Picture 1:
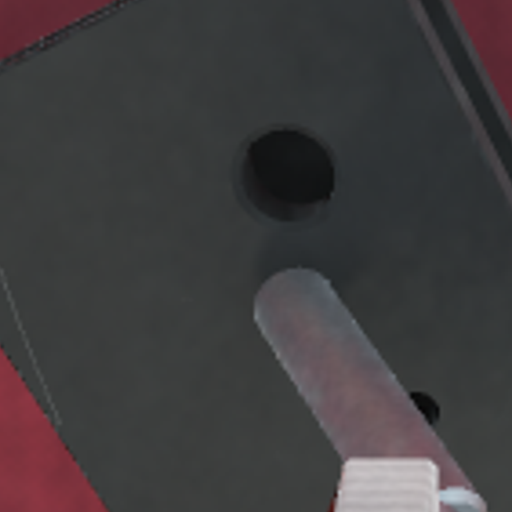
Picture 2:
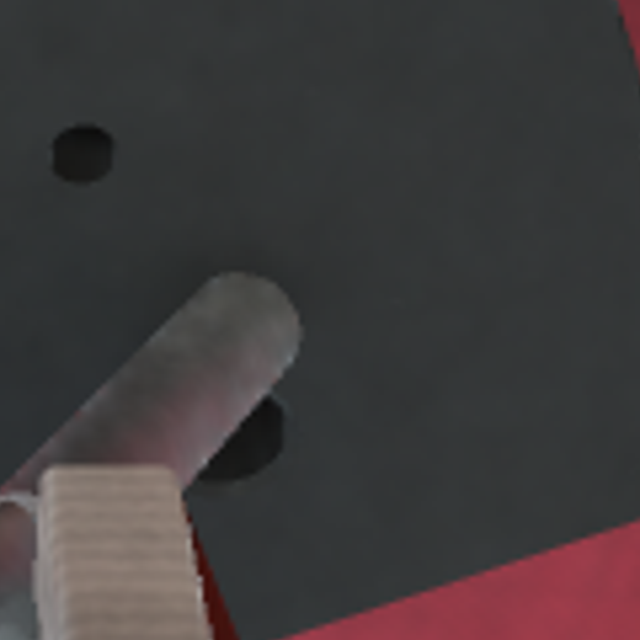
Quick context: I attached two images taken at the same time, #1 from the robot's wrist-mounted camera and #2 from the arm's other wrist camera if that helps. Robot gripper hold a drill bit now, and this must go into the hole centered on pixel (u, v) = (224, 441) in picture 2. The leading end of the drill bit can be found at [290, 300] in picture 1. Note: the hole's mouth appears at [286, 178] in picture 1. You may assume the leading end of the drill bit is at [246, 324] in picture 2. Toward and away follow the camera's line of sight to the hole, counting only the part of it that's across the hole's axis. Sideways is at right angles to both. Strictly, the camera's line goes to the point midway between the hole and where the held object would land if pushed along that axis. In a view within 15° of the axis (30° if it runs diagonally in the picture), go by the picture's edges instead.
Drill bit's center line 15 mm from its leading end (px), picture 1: [345, 382]
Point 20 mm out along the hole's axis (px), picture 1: [250, 238]
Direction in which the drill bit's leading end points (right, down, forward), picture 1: [-0.44, -0.57, 0.70]
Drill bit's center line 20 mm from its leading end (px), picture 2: [141, 438]
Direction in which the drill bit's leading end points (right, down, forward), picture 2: [0.44, -0.40, 0.80]
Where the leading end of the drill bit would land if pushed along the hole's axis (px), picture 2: [243, 309]
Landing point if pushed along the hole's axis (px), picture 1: [292, 294]
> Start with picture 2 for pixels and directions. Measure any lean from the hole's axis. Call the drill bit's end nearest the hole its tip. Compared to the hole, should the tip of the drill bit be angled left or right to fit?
Left.
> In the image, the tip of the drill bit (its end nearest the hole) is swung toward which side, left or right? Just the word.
right
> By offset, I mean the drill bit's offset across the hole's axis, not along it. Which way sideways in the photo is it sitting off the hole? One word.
right
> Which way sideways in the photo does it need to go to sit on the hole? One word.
left
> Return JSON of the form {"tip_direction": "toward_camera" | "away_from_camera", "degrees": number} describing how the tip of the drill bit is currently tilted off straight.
{"tip_direction": "away_from_camera", "degrees": 20}
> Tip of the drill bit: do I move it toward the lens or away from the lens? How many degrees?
Toward the lens, 20°
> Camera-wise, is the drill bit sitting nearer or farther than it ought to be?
nearer
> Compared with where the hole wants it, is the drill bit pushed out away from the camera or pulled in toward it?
Pulled in
